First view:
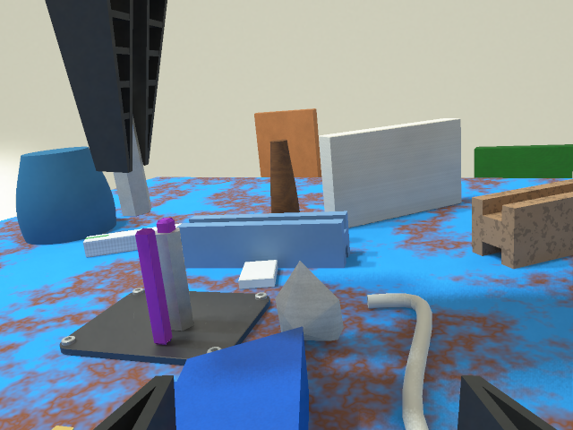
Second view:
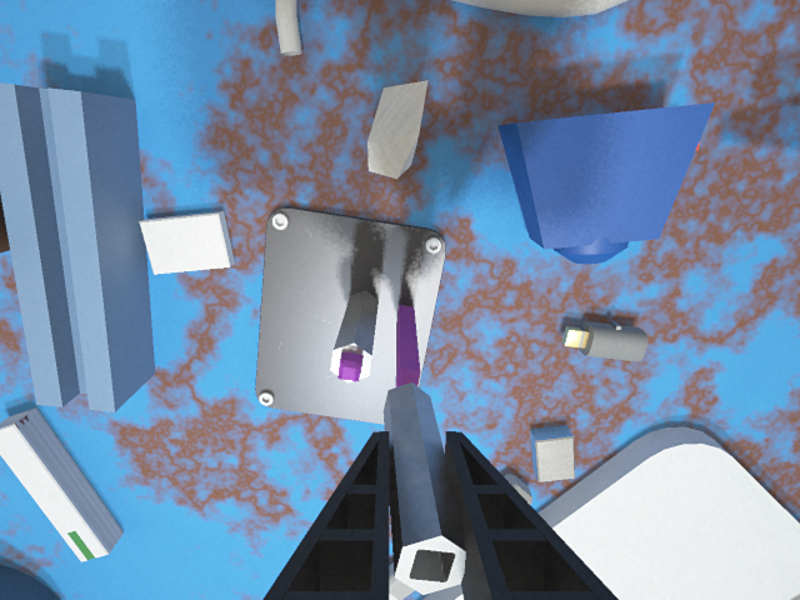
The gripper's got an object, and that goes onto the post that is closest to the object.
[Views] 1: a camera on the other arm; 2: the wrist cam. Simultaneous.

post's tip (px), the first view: [144, 229]
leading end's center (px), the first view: [137, 212]
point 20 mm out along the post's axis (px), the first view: [136, 184]
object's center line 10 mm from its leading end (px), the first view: [132, 189]
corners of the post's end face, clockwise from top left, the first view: [135, 231], [142, 227], [152, 227], [146, 231]
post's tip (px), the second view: [408, 381]
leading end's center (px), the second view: [406, 403]
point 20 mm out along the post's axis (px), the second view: [409, 424]
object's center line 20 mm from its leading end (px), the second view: [414, 452]
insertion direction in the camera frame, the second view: [0.02, -0.31, 0.95]
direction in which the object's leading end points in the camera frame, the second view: [-0.05, -0.32, 0.95]
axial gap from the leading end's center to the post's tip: 7.8 mm
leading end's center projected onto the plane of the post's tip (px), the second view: [406, 388]
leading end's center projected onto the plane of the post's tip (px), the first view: [140, 229]

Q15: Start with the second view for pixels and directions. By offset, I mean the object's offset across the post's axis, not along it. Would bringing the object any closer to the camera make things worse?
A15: No

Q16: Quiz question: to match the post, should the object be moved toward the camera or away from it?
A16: Toward it

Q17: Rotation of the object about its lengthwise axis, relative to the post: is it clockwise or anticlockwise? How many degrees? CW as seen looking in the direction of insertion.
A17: clockwise, 3°

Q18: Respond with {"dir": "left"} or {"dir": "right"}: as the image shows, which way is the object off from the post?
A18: {"dir": "left"}

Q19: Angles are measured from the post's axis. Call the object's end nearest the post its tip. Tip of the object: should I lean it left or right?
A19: Right.

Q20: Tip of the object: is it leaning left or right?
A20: Left.

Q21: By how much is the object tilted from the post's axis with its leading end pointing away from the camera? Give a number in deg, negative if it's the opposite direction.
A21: 0
